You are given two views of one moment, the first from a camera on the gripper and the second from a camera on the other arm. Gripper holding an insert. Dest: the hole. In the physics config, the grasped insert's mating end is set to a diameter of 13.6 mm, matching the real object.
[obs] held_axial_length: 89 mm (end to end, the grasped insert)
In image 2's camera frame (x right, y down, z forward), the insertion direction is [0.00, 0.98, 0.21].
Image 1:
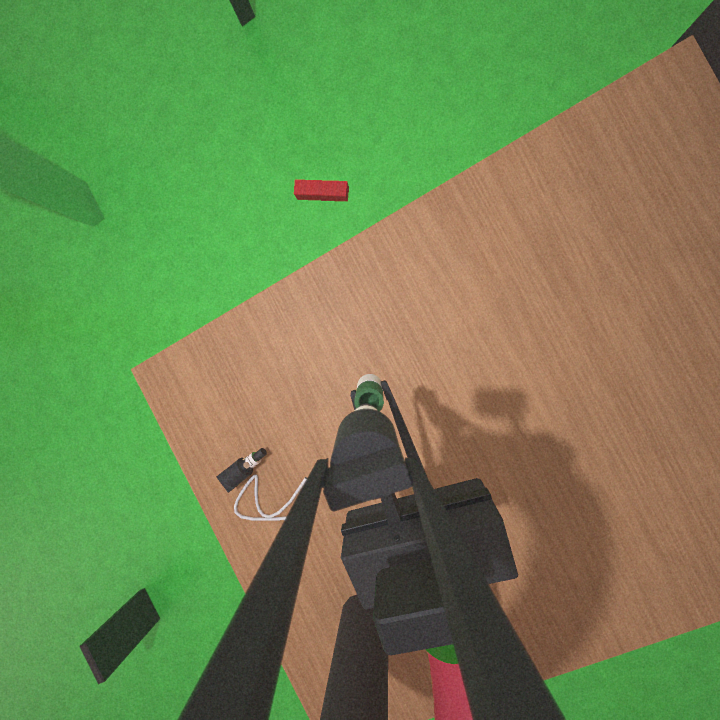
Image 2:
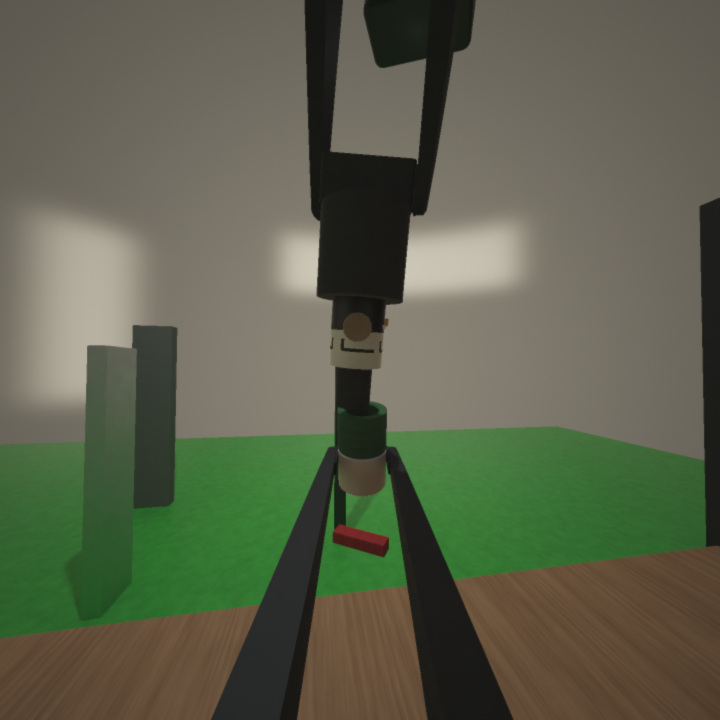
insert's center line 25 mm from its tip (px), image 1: (366, 426)

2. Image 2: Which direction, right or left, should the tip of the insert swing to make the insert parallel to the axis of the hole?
right

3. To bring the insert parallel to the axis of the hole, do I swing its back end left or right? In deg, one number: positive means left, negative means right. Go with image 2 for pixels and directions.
4
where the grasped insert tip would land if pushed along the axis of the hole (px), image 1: (366, 410)
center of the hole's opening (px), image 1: (369, 402)
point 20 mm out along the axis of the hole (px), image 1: (368, 414)

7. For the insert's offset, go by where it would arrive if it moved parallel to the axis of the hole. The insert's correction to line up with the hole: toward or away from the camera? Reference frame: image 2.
Away
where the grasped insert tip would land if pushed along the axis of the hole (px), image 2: (352, 414)
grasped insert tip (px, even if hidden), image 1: (366, 412)

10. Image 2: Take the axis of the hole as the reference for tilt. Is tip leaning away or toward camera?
toward
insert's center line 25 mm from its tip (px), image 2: (356, 342)
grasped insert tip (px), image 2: (352, 405)
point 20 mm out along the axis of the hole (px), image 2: (362, 362)
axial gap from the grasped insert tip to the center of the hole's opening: 3.7 mm
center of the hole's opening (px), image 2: (362, 409)
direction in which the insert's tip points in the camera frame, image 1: [0.01, -0.15, 0.99]

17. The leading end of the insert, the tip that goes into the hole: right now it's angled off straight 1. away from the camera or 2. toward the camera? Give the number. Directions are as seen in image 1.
1

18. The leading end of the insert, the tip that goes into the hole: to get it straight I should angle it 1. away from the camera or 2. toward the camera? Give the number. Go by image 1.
2
